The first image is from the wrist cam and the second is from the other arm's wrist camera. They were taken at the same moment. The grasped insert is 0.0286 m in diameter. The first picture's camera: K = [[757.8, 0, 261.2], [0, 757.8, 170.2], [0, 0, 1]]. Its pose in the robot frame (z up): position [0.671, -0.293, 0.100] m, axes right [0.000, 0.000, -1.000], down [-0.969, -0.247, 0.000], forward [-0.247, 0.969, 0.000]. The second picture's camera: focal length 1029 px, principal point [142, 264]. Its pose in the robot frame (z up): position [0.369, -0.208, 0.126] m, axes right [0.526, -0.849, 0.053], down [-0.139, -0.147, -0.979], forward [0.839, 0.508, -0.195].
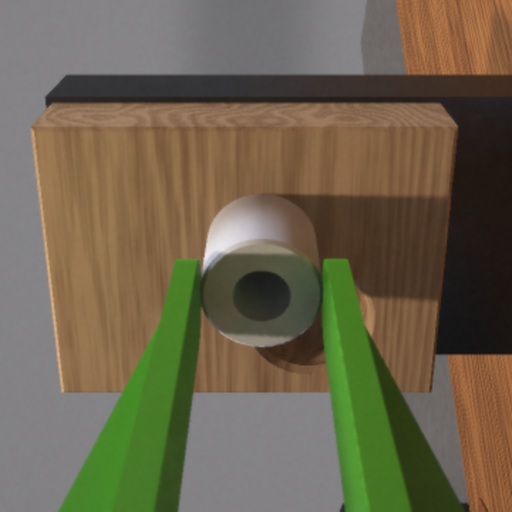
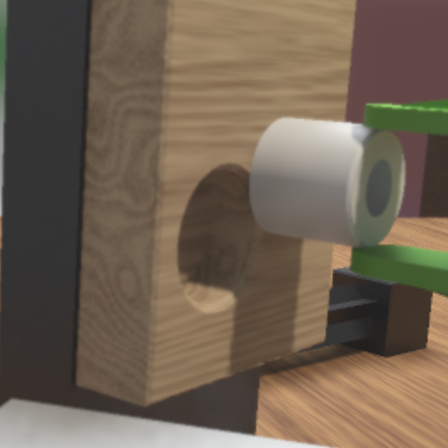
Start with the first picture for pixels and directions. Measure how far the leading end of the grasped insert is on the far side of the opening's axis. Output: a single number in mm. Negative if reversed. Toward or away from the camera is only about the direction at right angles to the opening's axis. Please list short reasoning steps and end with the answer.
The first picture: leading end at [261, 244], opening at [310, 320]
The second picture: leading end at [281, 175], opening at [222, 238]
Let g be the gap along the axis, d the offset away from the first picture's camera, and s the offset to the right in the first picture
s ≈ -11.8 mm
In the first picture it looks -20.9 mm out along the axis: 0.54 g + 0.84 d + 0.04 s = -20.9
In the second picture it looks 11.3 mm out along the axis: 0.84 g - 0.53 d + 0.14 s = 11.3
Solving: g = 0.1 mm, d = -24.4 mm
Answer: -24.4
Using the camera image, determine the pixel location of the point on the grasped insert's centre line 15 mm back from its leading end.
[261, 272]
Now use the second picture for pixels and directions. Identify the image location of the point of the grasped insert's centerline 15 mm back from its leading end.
[335, 182]
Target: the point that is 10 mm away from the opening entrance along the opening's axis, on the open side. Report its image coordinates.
[259, 245]
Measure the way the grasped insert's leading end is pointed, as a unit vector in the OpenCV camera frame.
[-0.78, -0.16, 0.61]
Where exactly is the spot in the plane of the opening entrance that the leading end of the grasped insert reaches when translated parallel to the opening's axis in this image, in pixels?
[280, 175]
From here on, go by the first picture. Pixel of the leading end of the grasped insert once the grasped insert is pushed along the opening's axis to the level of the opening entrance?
[261, 243]
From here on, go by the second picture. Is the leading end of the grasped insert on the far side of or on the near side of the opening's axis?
far side
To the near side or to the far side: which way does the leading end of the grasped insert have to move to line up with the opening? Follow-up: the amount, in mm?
21.2 mm to the near side
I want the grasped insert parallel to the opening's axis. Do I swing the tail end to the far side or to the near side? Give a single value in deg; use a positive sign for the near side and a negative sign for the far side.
0
